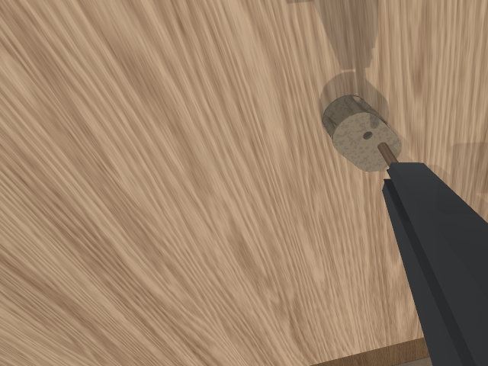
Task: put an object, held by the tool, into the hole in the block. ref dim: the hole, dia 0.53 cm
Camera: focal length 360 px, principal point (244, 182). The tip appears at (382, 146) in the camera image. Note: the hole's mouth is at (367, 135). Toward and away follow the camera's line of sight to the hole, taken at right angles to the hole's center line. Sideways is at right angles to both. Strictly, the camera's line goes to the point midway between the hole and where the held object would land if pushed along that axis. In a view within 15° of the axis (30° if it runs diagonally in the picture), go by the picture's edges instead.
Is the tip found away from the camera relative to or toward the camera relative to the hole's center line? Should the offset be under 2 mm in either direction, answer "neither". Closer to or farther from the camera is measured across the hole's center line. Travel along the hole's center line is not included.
away

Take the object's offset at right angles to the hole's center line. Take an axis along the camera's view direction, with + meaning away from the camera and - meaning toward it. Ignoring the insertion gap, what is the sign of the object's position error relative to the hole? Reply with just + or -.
+

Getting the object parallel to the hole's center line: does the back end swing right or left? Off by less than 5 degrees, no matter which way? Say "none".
none

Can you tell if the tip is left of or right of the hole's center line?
right

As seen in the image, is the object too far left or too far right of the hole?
Too far right

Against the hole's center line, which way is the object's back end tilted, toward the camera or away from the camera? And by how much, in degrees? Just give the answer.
3 degrees toward

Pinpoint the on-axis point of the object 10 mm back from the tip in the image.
(388, 156)

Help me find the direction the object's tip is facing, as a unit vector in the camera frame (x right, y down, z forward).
[-0.04, -0.62, 0.78]

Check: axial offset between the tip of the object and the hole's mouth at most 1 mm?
no

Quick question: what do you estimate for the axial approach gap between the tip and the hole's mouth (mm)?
11

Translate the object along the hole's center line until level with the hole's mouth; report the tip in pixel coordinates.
(374, 135)
